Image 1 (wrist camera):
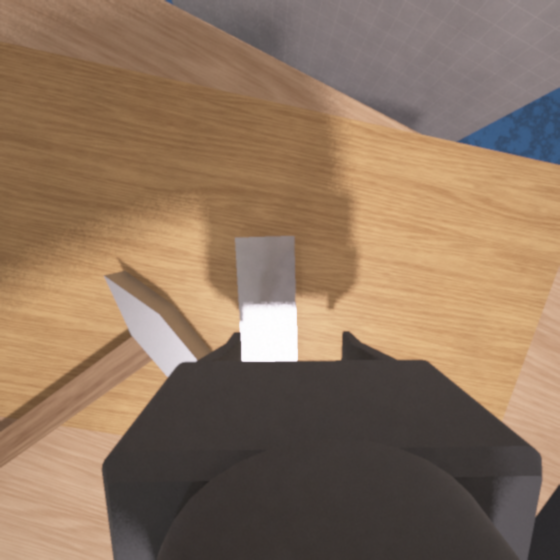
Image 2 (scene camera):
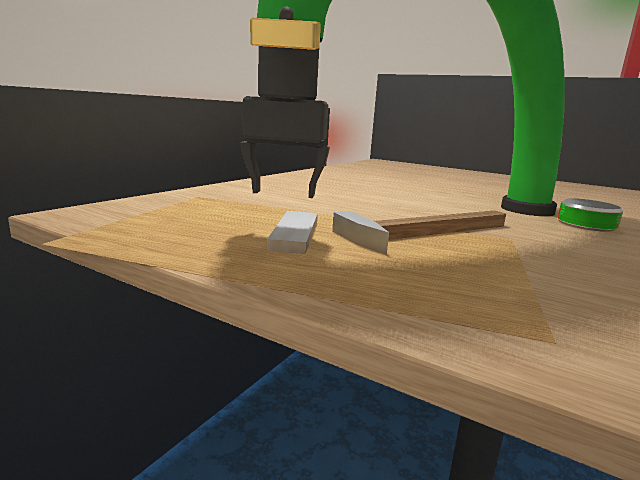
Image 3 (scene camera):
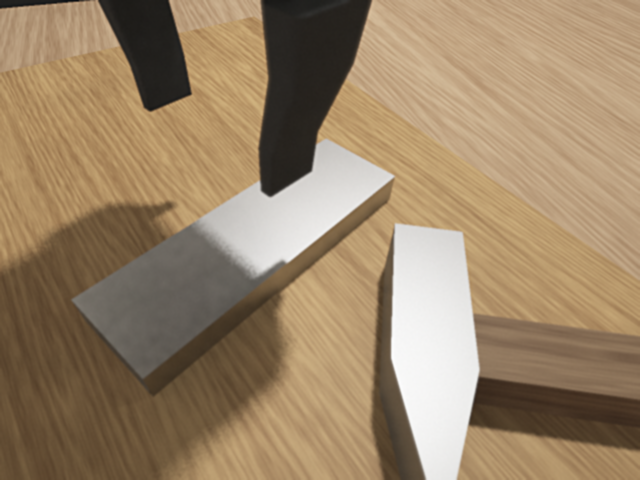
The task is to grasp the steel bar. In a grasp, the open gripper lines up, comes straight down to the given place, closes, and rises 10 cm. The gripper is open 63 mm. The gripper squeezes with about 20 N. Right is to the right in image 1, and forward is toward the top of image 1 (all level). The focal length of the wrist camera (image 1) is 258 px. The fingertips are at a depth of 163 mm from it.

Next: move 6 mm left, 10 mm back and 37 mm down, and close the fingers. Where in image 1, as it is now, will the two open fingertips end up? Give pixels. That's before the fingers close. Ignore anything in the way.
[240, 339] and [321, 339]

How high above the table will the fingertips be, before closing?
14 mm

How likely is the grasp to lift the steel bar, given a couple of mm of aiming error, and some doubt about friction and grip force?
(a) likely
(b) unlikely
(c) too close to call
c

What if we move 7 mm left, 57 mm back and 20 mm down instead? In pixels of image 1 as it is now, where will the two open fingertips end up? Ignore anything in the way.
[237, 408] and [322, 407]

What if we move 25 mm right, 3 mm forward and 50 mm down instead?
[279, 318] and [356, 317]

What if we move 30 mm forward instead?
[240, 300] and [343, 300]

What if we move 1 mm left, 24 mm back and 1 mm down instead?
[242, 381] and [339, 380]

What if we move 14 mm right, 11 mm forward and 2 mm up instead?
[263, 331] and [365, 331]

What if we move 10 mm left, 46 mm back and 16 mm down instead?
[232, 397] and [319, 396]

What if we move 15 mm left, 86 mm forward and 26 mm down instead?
[221, 210] and [314, 210]

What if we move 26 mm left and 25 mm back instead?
[203, 384] and [300, 383]
